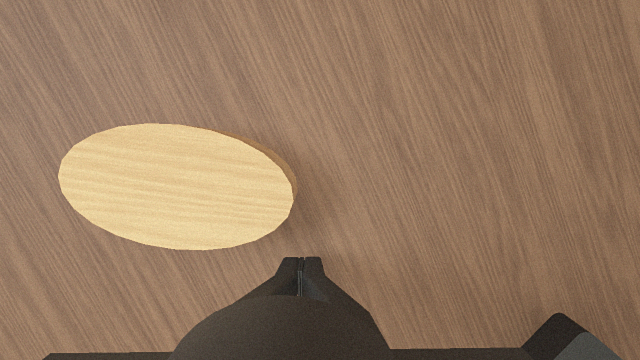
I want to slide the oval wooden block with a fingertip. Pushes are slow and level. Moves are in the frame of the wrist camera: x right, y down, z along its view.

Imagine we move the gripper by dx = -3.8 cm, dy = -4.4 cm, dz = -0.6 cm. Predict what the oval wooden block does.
It slides, and turns counterclockwise by about 15° (seen from above).
